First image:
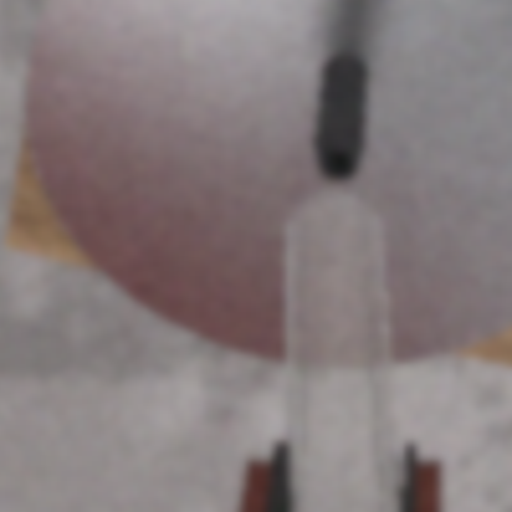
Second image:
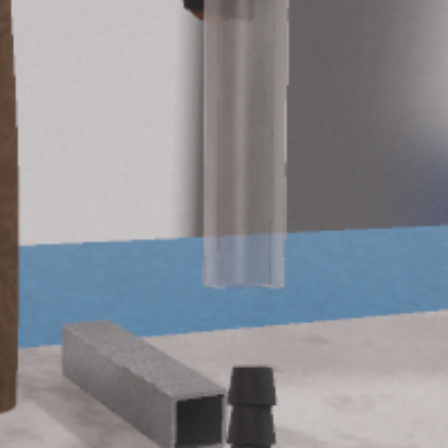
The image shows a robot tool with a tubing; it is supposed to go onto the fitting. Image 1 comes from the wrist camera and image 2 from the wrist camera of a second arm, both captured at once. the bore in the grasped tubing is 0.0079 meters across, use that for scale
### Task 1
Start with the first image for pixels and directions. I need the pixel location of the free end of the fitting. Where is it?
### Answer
[337, 164]
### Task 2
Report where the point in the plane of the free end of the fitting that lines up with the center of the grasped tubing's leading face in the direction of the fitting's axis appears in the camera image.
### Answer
[337, 174]
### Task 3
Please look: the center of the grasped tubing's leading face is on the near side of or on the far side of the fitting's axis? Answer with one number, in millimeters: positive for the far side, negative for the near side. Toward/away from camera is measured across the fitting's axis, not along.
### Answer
1.6
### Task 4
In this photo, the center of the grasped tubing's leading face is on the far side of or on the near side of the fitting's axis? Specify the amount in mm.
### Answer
1.6 mm to the far side
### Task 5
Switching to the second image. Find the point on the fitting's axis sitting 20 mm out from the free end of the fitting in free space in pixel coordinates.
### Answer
[255, 228]
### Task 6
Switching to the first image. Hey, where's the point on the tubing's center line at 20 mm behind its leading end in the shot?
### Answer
[337, 337]
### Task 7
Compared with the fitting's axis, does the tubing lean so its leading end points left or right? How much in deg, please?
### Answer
4° left
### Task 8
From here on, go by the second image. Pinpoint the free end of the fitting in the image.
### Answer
[252, 367]
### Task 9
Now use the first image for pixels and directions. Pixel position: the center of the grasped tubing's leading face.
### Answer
[334, 227]
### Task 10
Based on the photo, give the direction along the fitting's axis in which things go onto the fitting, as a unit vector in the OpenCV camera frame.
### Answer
[-0.03, -0.59, 0.80]
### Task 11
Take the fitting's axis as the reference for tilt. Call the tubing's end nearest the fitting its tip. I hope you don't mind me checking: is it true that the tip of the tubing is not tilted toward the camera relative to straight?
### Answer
No
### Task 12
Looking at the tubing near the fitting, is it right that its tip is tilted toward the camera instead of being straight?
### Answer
Yes
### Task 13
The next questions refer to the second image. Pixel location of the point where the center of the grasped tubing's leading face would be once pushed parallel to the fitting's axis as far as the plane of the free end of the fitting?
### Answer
[242, 366]
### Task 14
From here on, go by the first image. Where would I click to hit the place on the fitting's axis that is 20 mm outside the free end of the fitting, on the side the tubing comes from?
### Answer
[331, 259]
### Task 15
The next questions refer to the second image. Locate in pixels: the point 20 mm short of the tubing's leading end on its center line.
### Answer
[245, 144]
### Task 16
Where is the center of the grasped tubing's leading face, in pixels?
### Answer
[243, 286]
